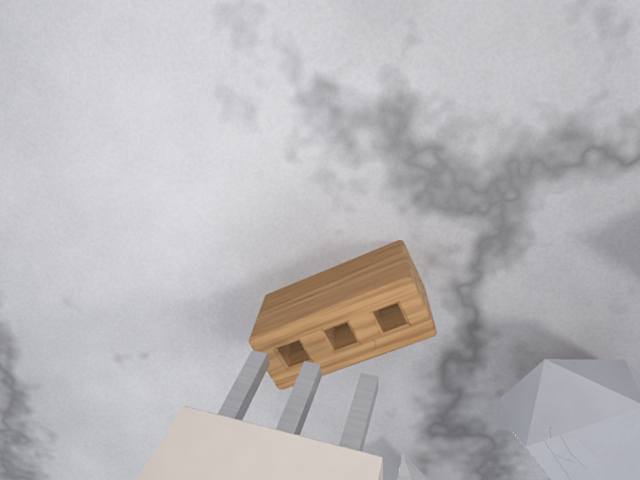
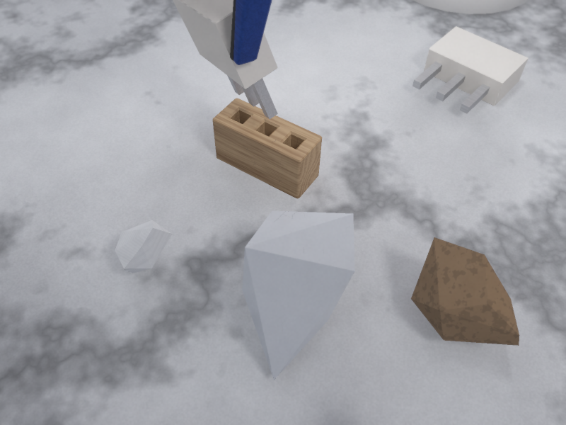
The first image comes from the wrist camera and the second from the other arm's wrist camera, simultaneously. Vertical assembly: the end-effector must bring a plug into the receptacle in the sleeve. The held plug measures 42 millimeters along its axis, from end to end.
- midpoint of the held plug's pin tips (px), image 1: (313, 368)
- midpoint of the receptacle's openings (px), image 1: (340, 338)
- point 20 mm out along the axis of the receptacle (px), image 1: (336, 401)
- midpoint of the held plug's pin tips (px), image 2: (255, 102)
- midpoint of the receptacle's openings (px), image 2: (266, 127)
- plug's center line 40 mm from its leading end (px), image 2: (210, 4)
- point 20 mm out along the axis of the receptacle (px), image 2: (266, 84)
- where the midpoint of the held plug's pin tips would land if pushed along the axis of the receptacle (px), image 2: (256, 120)
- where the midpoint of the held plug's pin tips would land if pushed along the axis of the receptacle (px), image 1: (316, 343)
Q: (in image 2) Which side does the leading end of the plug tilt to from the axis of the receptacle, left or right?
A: right
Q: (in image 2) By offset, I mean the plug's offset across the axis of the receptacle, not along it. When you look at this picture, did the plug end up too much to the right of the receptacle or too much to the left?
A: left
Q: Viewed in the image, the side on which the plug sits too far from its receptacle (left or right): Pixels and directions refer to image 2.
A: Left
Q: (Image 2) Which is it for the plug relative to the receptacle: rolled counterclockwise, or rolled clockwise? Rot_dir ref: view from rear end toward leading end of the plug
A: clockwise
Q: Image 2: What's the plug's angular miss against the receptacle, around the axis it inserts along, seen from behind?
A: 24 degrees clockwise
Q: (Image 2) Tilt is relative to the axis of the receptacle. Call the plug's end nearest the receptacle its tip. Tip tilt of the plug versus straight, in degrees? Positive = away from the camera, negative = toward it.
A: -5°
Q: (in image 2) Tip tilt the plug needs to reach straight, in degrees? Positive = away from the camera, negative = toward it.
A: +5°
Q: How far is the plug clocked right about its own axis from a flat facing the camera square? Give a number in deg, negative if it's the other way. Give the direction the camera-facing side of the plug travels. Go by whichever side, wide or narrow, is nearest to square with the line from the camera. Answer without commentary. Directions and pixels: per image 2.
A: +16
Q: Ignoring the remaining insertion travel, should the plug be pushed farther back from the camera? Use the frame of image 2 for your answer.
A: No.
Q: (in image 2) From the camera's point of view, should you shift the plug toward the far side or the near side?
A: The near side
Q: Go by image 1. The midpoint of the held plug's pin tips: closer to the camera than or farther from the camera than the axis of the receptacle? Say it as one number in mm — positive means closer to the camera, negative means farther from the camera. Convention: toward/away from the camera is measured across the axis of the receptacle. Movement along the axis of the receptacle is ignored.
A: -2.0
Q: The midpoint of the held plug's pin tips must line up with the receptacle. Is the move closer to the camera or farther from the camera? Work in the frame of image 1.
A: closer
